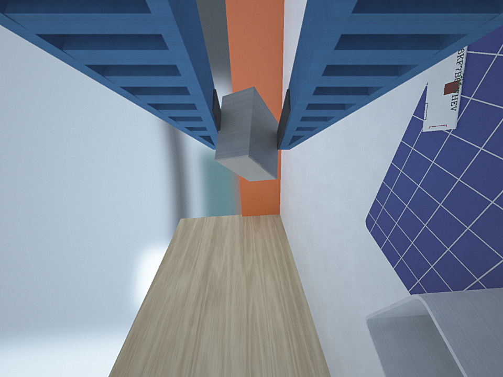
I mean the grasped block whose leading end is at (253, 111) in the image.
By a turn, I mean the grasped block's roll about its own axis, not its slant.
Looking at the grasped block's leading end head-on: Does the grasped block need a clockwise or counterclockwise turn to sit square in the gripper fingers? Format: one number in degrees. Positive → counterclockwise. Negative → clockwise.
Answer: 27
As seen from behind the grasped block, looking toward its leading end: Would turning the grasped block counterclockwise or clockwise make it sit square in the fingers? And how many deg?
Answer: clockwise, 27°
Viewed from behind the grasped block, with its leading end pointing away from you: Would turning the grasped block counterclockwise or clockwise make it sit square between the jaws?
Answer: clockwise
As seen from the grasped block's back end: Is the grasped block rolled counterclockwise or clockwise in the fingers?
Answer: counterclockwise
